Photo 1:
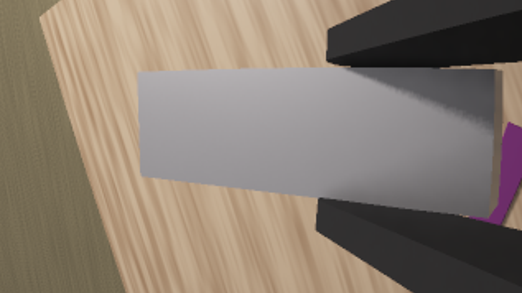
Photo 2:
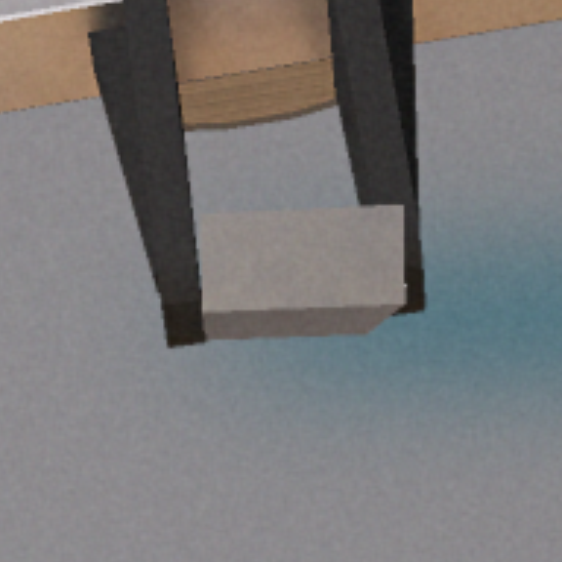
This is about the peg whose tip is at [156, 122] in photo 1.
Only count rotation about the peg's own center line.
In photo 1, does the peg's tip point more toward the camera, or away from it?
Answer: away
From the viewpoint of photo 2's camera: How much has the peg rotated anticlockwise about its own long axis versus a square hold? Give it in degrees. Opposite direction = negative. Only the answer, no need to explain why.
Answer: -6
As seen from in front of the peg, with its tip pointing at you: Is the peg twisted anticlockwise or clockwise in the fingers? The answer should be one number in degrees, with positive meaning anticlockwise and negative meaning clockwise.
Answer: -6
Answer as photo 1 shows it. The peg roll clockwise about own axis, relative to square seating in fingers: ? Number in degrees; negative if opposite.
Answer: -6
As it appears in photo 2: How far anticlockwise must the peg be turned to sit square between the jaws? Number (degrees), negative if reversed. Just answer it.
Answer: 6
